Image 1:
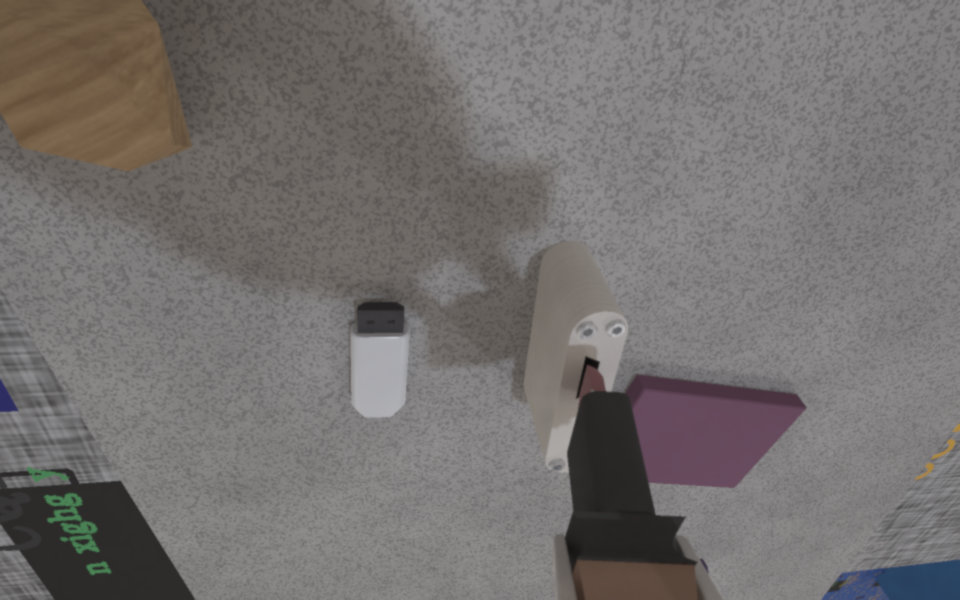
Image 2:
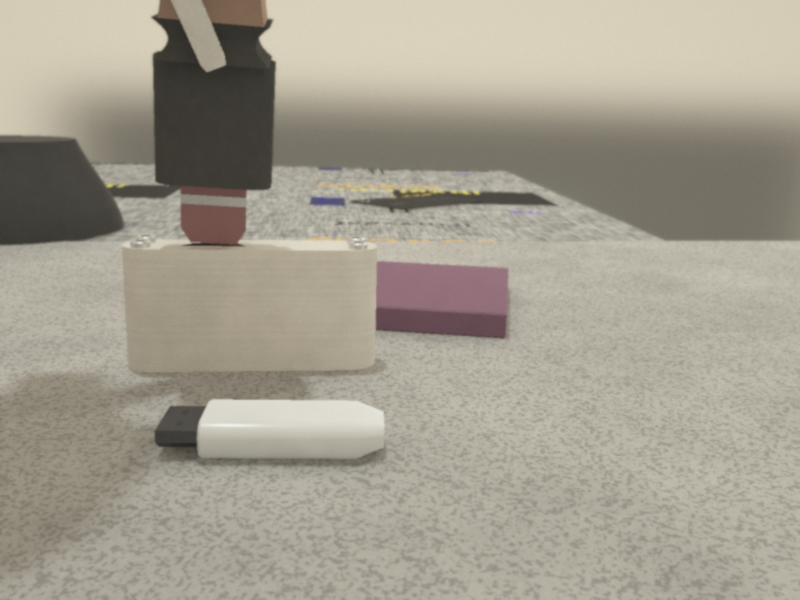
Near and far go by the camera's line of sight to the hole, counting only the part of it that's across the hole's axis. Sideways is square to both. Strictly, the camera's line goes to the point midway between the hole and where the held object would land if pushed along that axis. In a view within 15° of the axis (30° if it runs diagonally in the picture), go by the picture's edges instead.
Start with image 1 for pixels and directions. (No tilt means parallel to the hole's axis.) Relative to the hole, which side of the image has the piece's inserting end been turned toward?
Right
